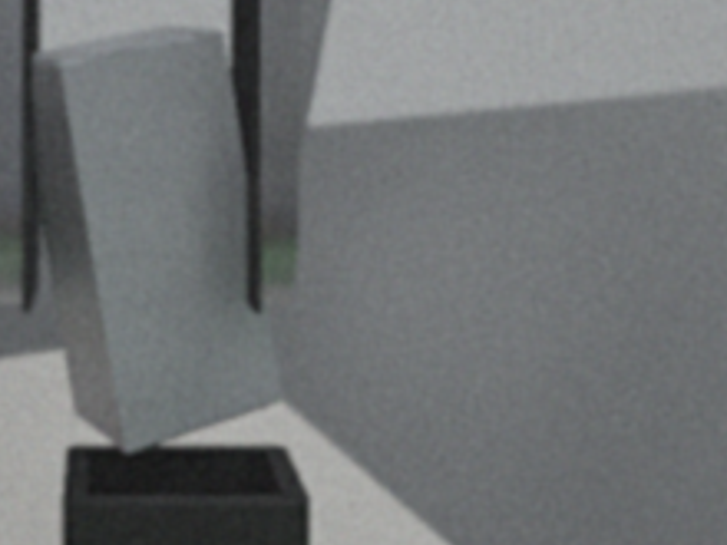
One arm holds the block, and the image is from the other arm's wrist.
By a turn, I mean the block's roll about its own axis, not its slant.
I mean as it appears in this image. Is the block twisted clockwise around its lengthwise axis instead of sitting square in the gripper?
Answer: No
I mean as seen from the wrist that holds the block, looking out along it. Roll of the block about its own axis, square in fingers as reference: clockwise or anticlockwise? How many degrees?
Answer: 23.4° anticlockwise
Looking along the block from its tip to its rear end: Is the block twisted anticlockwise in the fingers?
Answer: No
